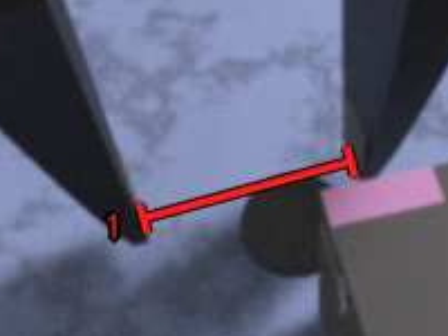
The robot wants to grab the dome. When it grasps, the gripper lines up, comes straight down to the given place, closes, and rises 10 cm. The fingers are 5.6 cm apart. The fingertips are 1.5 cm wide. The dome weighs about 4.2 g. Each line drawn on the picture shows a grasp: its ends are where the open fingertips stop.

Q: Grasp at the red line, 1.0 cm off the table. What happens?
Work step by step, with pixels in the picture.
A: Open fingertips: [143, 218] and [350, 161]
Way in: clear.
The fingers overlap it by 0.5 cm from their tips.
They meet a corner or a slope.
That's too steep for friction to hold.
Answer: It slips out of the fingers as they lift.
